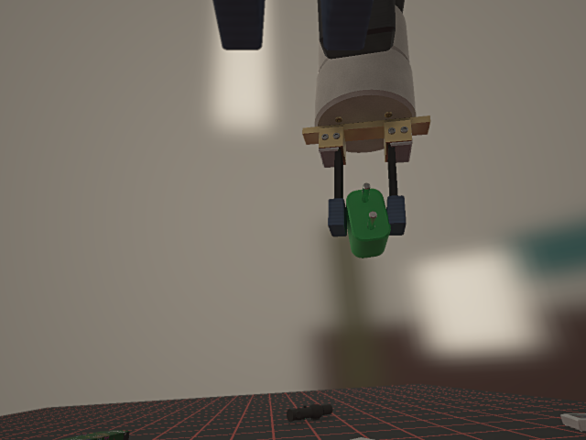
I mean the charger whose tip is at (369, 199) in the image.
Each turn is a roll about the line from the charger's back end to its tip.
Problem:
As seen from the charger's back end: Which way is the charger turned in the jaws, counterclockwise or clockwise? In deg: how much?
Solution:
clockwise, 10°
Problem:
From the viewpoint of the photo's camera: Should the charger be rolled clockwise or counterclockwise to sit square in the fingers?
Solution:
clockwise
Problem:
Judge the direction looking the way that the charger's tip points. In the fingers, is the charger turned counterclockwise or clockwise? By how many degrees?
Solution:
clockwise, 10°
